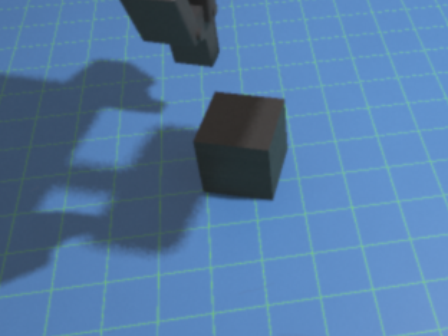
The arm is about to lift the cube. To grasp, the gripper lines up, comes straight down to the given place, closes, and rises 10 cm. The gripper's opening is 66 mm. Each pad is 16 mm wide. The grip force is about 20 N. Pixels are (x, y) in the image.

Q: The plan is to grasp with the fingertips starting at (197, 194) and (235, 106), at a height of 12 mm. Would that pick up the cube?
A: Yes
